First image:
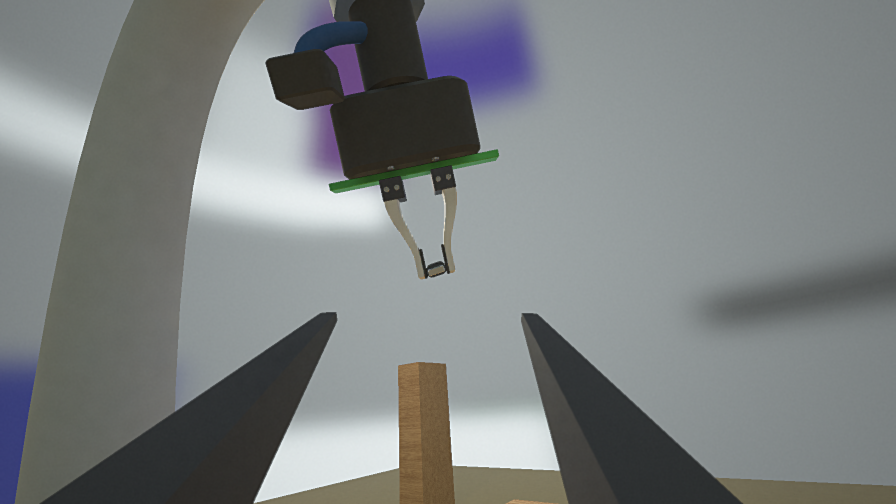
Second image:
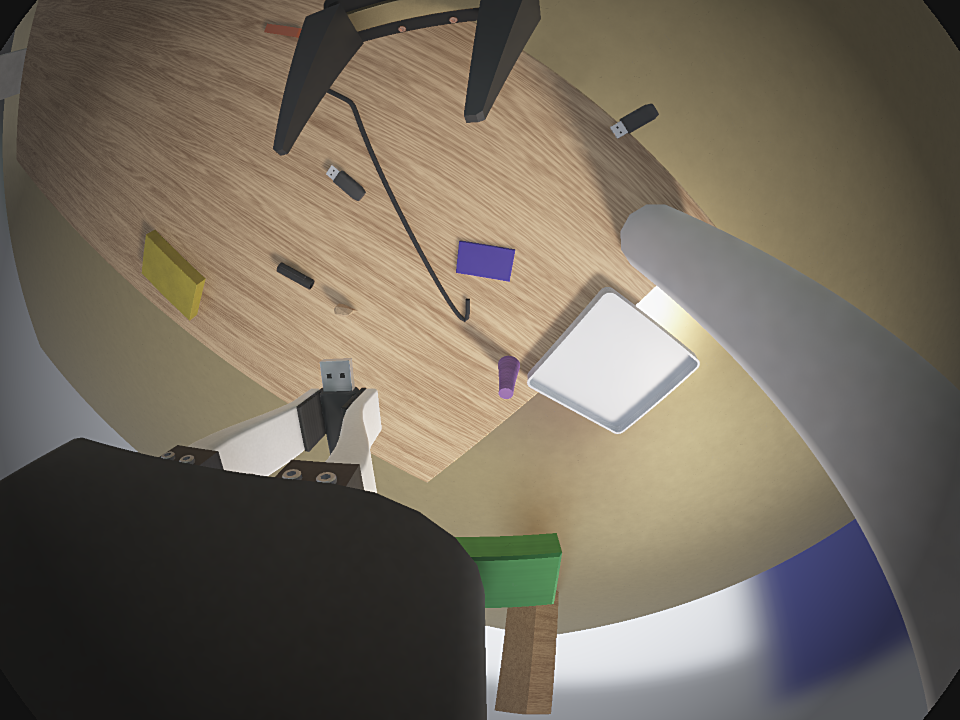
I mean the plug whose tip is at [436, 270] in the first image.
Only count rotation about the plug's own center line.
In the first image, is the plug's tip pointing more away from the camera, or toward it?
Toward

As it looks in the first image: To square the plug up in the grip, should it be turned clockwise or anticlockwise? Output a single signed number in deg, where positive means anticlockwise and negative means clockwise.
-7

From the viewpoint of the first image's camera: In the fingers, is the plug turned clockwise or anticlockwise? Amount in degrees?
Anticlockwise, 7°

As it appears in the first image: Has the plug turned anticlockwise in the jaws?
Yes

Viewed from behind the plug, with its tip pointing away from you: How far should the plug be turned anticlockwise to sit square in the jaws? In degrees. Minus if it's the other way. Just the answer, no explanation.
7
